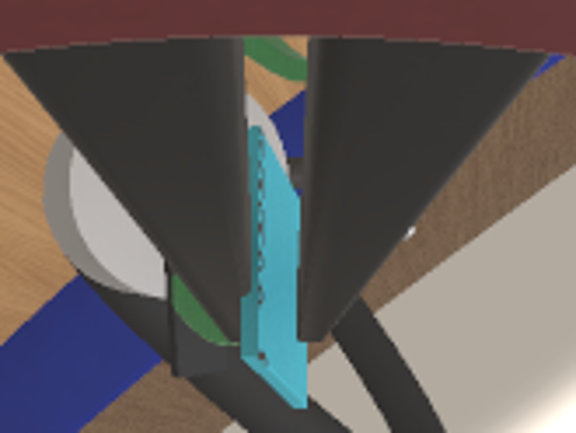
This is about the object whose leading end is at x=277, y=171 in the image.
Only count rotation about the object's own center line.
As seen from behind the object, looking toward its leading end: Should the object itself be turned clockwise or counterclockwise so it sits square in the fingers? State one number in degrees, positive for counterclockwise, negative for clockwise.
-16
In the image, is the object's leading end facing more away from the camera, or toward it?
away
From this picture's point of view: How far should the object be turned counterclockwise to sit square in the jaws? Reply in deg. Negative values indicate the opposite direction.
-16
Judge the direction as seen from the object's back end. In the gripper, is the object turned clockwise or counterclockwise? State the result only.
counterclockwise
